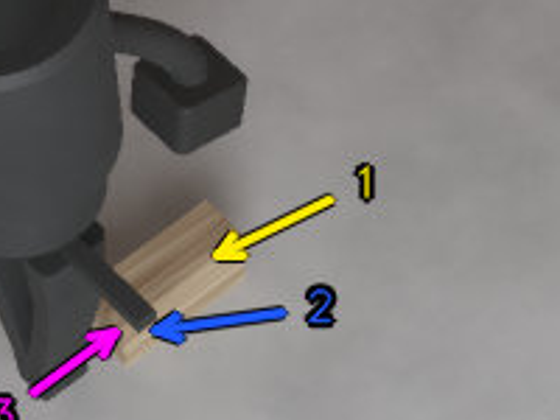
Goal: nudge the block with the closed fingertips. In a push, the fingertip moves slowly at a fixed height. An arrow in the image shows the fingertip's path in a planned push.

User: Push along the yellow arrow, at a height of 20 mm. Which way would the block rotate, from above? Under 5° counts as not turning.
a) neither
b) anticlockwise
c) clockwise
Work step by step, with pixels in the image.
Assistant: The push goes from [330, 199] to [218, 255].
In the image, it goes mostly left.
The center of mass is at [166, 283]. Projected to the push's height, it's at [166, 278].
The push's line passes through the center of mass.
Pushing left, through the center of mass, slides it with almost no turn.
Answer: a
